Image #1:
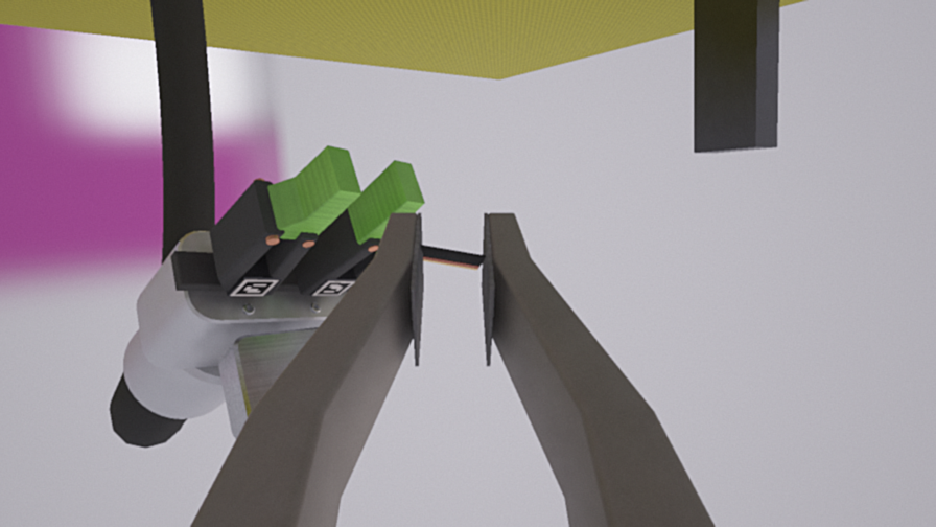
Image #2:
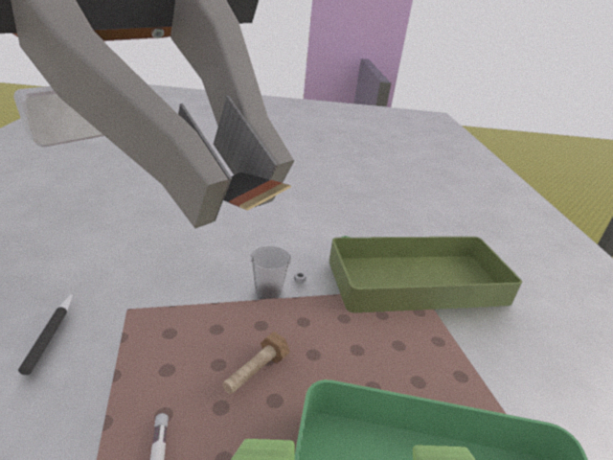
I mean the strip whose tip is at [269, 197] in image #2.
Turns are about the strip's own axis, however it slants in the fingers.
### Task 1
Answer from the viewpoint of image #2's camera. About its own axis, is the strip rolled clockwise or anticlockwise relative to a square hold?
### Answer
anticlockwise
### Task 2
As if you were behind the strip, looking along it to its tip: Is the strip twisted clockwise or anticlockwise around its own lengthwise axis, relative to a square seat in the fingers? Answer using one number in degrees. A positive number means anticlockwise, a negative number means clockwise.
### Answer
-10
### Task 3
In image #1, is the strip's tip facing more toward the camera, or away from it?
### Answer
away
